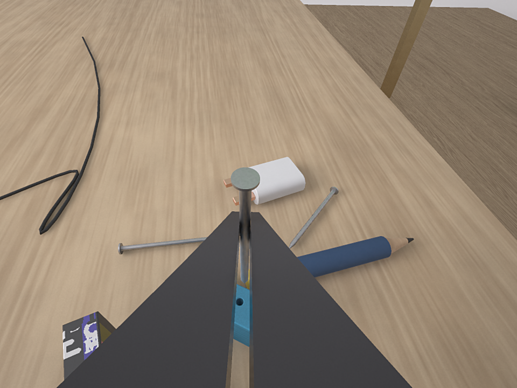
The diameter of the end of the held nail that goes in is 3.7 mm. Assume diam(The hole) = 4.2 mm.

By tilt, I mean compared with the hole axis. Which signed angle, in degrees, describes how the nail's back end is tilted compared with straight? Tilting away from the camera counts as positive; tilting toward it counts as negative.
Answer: -4°

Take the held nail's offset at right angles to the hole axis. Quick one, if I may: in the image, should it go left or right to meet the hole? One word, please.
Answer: left

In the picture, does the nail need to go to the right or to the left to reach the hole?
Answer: It needs to go to the left.

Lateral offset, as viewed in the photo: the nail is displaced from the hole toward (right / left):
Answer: Right
